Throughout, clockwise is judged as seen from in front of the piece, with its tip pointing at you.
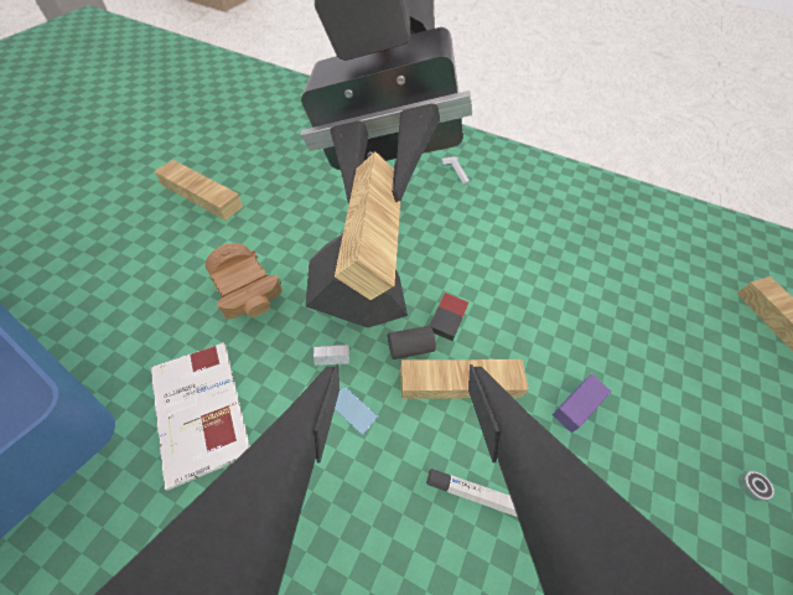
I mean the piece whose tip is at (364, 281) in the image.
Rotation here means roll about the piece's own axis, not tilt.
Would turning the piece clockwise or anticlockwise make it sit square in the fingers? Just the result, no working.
Clockwise

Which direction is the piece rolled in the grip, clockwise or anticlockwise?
Anticlockwise
